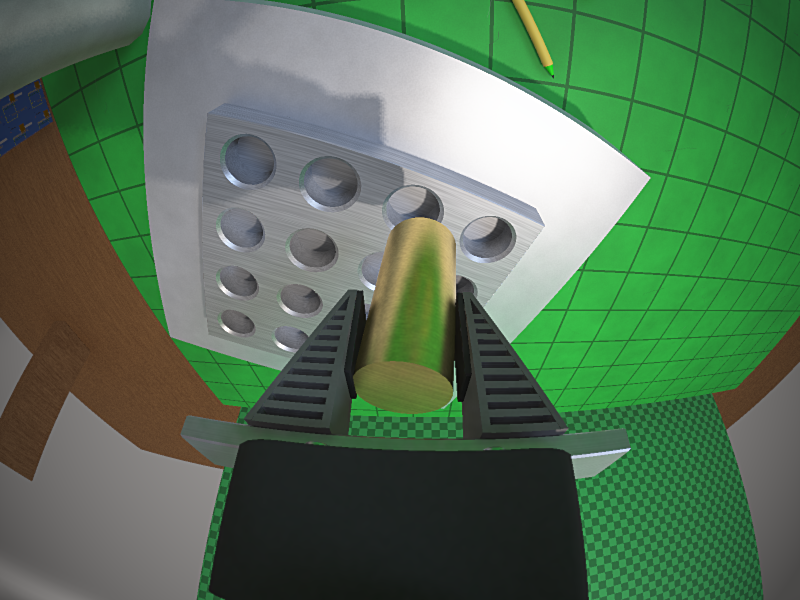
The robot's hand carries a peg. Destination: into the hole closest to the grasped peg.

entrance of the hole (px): (413, 212)
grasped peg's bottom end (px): (421, 247)
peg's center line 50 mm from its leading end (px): (407, 354)
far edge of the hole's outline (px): (413, 234)
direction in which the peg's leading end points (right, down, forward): [0.13, -0.72, 0.68]
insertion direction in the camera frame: [0.05, -0.73, 0.69]
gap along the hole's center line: 43 mm
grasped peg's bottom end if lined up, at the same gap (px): (412, 267)
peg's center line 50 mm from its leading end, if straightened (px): (422, 355)
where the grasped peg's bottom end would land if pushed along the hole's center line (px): (420, 194)
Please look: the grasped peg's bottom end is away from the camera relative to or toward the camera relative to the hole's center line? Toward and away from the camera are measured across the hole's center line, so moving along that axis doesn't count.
toward
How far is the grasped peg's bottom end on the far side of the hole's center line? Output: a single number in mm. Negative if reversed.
-10
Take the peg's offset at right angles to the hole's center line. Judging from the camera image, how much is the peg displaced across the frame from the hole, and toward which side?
4 mm toward the right
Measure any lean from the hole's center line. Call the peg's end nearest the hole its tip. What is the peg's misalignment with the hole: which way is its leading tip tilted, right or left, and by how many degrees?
Right, 5 degrees
